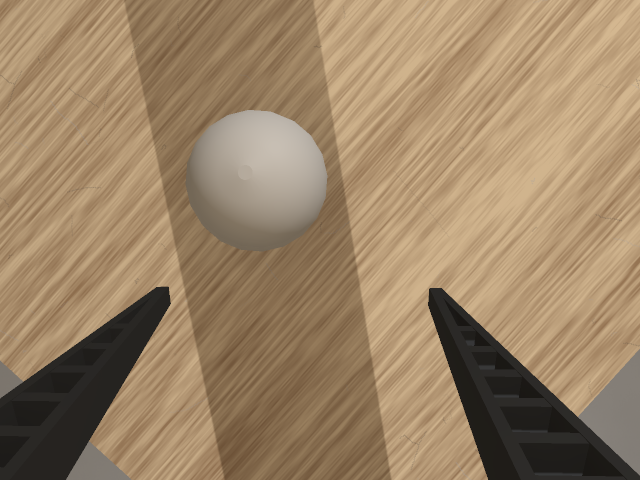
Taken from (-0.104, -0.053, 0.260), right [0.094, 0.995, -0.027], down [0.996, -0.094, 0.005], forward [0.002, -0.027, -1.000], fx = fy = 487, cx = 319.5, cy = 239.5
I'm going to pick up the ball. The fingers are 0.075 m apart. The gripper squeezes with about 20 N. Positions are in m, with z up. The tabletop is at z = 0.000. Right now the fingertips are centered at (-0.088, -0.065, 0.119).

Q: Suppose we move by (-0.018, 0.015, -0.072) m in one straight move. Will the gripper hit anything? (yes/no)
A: yes
